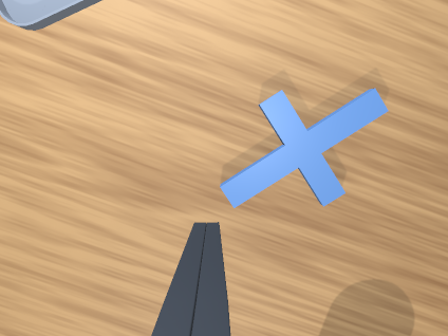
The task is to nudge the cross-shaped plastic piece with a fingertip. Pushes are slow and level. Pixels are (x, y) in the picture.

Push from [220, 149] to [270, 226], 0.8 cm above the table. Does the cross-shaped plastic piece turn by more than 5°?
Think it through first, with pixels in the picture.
In the picture, it goes mostly down.
The center of mass is at [301, 148].
The push's line passes left of the center of mass.
Pushing down, left of the center of mass, turns it counterclockwise.
Answer: Yes
